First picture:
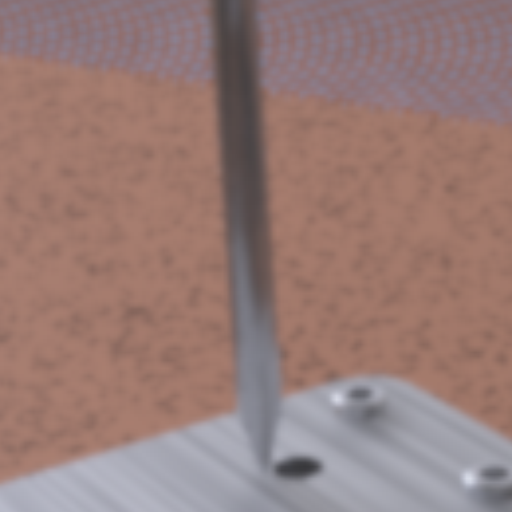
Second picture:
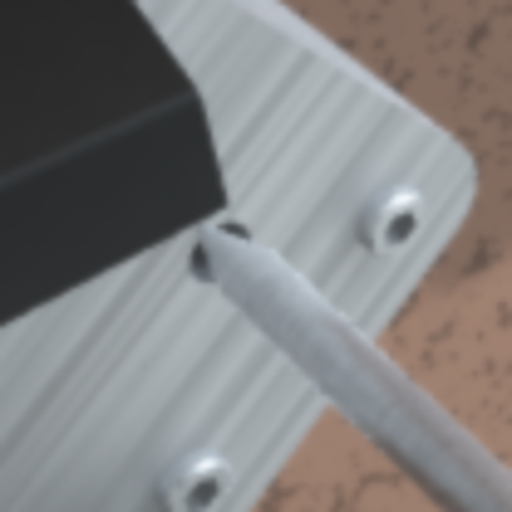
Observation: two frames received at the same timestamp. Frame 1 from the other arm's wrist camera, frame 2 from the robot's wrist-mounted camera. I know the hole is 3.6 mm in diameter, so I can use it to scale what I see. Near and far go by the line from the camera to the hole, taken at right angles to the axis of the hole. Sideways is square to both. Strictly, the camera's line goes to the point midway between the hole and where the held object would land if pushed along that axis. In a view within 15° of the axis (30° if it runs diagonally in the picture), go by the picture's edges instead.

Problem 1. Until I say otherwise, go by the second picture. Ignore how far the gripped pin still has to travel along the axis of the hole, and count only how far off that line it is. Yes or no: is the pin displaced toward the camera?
Yes

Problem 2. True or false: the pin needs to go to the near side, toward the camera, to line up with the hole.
False
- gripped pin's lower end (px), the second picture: (200, 228)
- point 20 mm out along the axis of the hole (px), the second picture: (446, 464)
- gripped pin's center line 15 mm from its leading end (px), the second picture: (365, 385)
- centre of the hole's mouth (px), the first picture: (298, 467)
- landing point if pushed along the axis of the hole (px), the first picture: (263, 473)
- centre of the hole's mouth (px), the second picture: (219, 252)
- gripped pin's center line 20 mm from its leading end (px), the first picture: (246, 207)
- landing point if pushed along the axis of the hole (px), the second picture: (198, 226)
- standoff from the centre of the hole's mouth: 0.2 mm
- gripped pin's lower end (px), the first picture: (263, 471)
